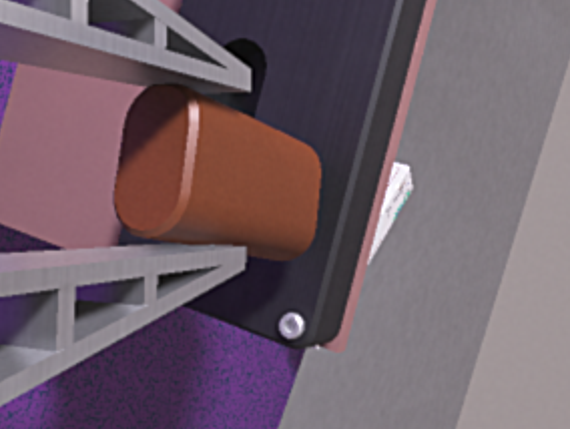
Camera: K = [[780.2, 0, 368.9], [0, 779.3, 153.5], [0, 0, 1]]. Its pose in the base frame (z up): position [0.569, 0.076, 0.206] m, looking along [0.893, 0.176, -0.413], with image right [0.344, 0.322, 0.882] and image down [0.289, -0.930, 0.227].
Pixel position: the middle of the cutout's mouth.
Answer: (233,91)
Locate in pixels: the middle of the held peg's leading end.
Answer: (289,200)
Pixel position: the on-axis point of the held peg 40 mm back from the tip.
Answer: (183,166)
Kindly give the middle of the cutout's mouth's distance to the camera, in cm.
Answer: 19.8 cm
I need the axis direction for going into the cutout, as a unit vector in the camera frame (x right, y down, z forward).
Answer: [0.40, 0.11, 0.91]
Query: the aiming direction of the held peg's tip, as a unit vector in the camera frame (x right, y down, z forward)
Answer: [0.38, 0.21, 0.90]
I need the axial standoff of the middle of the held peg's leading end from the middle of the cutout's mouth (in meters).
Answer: 0.009 m
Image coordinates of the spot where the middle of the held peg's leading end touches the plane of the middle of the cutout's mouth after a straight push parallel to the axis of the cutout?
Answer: (308,203)
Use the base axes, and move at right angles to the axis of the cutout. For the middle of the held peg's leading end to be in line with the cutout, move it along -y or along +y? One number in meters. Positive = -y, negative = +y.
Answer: -0.021
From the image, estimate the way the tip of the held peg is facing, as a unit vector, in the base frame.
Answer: [1.00, 0.09, 0.01]
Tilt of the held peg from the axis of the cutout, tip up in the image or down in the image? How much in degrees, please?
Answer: down, 6°
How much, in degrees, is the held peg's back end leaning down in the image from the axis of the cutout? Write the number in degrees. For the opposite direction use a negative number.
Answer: -6
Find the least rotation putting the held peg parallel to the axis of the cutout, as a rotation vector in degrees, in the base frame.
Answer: [0, 0, 6]
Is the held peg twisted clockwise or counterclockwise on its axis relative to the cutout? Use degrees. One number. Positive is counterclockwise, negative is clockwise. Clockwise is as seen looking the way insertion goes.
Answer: 13
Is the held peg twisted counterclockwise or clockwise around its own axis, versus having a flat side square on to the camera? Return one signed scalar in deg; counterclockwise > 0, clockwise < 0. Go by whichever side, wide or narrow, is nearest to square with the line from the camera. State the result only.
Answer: 14
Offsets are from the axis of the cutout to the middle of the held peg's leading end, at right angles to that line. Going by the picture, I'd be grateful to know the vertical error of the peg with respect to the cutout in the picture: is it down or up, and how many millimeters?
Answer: Down, 22 mm
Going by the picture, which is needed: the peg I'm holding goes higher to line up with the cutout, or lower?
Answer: higher
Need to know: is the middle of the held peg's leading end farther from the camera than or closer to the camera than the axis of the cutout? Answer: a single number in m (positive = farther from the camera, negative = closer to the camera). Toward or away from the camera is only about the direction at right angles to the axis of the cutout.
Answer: -0.028
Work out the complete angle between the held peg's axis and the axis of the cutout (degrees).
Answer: 6°
